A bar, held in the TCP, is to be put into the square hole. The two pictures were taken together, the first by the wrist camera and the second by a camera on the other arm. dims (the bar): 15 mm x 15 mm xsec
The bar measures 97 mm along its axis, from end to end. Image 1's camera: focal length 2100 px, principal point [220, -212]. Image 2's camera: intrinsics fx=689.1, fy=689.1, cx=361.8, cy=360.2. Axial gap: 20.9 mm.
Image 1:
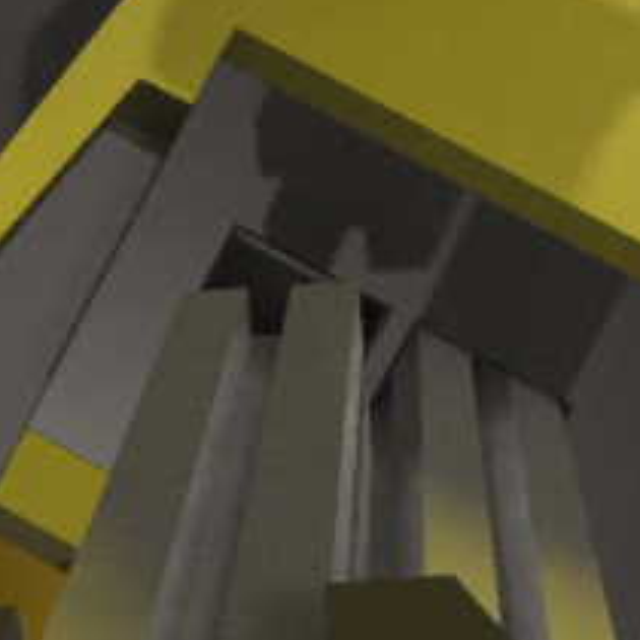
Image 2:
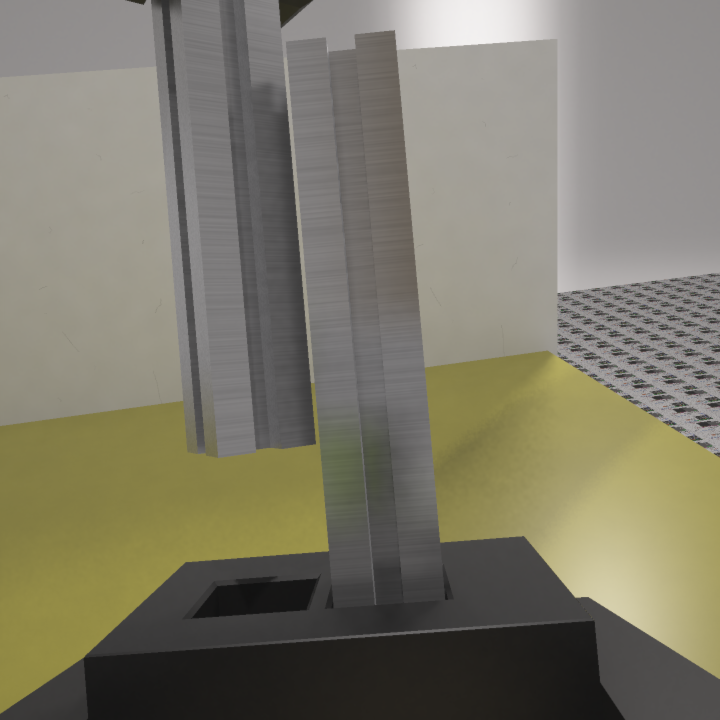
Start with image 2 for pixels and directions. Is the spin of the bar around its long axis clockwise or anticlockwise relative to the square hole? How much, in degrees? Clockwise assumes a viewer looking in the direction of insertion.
anticlockwise, 32°

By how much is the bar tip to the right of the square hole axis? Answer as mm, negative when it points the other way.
1

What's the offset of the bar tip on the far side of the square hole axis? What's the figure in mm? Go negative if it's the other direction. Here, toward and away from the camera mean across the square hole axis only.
4

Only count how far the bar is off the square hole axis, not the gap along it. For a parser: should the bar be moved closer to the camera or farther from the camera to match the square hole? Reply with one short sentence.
It should be moved closer to the camera.
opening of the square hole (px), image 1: [272, 343]
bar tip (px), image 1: [277, 373]
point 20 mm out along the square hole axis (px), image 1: [258, 408]
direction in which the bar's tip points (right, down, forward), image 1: [0.09, -0.02, 1.00]
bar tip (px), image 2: [250, 448]
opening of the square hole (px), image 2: [257, 594]
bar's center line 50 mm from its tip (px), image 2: [223, 123]
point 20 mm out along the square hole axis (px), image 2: [246, 457]
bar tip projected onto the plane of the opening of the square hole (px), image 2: [261, 586]
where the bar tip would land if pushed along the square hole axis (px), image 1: [290, 308]
